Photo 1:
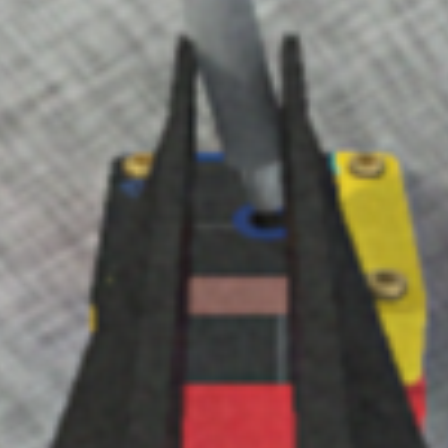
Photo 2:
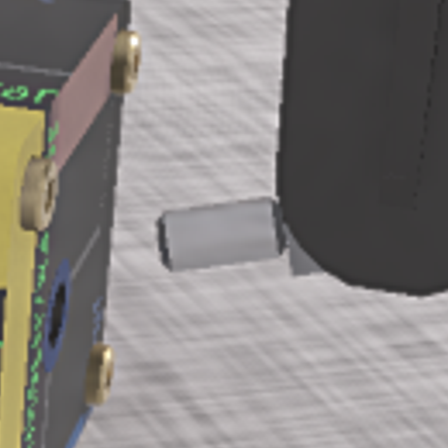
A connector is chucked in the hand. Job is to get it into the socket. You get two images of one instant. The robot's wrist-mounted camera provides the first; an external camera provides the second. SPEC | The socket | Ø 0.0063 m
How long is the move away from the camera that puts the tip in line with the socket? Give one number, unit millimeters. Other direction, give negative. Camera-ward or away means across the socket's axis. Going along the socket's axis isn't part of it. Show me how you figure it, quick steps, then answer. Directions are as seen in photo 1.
Photo 1: tip at (269, 201), socket at (267, 219)
Photo 2: tip at (159, 243), socket at (56, 315)
Let g be the gap along the axis, d the offset away from photo 1's camera, and s the offset to the right in photo 1
s ≈ 0.3 mm
In photo 1 it looks 2.6 mm out along the axis: 0.84 g + 0.54 d = 2.6
In photo 2 it looks -7.7 mm across the axis (down is positive): 0.92 d + 0.39 s = -7.7
Solving: g = 8.6 mm, d = -8.5 mm
Answer: 8.5

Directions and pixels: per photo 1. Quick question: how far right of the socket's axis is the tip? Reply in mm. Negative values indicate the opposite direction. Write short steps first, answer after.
Tip at (269, 201), socket at (267, 219)
Gap along the axis ≈ 8.7 mm
Pushed straight in, it lands at (268, 251)
Its miss has a component of 1.8 px right
Scale that way ≈ 6.67 px/mm
Offset = 1.8 / 6.67 = 0.3 mm
Answer: 0.3

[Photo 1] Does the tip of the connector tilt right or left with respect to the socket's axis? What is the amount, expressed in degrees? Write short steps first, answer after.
Tip at (269, 201)
30 mm back along its center line: (227, 44)
If it were straight, that would be at (271, 11)
The difference has a component of 42.9 px left
At about 7.58 px/mm, that's 42.9 / 7.58 = 5.7 mm
Its tail end leans asin(5.7 / 30) = 11° that way, so its tip points right
Answer: 11° right

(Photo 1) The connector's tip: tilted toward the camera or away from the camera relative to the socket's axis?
away
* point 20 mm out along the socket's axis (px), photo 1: (268, 104)
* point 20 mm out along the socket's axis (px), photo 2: (277, 352)
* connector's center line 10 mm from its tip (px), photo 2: (272, 227)
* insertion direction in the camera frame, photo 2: [-0.96, -0.14, 0.26]
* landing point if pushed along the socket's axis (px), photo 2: (63, 228)
